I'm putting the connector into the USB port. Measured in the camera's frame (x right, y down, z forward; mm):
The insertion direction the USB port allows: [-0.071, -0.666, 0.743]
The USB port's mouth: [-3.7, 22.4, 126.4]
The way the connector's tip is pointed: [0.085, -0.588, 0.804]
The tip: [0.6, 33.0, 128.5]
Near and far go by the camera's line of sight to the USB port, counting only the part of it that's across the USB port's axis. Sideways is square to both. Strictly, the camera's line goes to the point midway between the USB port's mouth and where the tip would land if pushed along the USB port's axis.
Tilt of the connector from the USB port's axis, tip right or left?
right
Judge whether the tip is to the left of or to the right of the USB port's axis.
right
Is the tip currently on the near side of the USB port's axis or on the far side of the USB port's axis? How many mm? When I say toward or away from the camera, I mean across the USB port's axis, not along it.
9 mm to the far side
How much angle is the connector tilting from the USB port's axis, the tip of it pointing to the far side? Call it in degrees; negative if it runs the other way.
6
